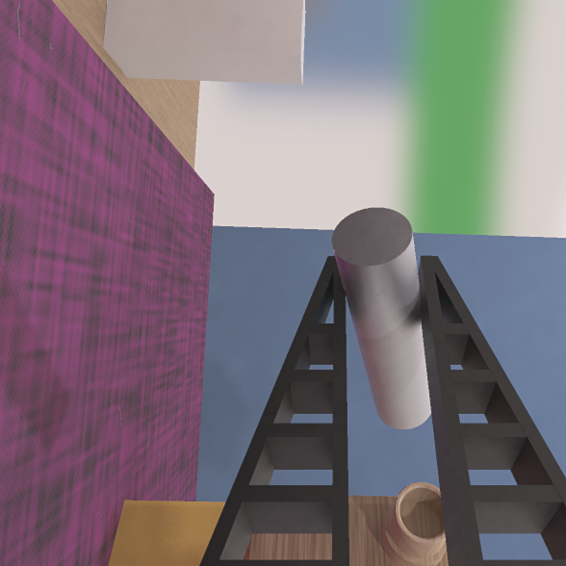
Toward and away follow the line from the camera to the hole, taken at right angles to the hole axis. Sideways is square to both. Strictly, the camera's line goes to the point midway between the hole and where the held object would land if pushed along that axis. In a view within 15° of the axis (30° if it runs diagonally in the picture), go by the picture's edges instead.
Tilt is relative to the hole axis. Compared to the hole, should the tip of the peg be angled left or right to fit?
Left.

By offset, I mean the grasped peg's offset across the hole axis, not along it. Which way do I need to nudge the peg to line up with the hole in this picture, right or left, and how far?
Right, 18.5 mm

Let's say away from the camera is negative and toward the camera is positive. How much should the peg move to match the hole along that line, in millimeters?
+2.7 mm

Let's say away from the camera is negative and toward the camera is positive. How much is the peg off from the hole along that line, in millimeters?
-2.7 mm

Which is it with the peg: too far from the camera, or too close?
Too far from the camera, 2.7 mm.
